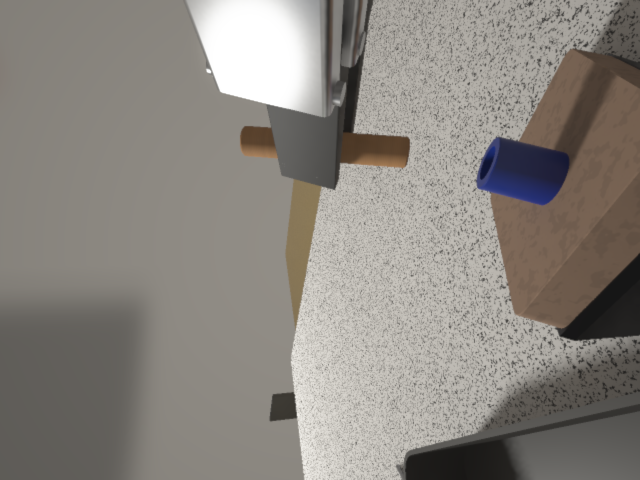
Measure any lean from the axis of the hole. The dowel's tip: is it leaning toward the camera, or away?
away
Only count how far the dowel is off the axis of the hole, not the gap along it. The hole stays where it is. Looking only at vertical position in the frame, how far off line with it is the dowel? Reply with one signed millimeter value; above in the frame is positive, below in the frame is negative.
-3.1 mm
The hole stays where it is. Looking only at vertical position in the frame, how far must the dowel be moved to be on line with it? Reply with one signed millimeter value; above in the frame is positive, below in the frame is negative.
+3.1 mm
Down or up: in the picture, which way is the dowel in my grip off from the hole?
down
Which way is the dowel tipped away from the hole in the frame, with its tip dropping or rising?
rising
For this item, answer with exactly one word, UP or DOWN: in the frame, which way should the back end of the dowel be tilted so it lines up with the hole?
UP
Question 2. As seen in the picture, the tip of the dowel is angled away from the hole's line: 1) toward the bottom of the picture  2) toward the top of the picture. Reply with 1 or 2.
2
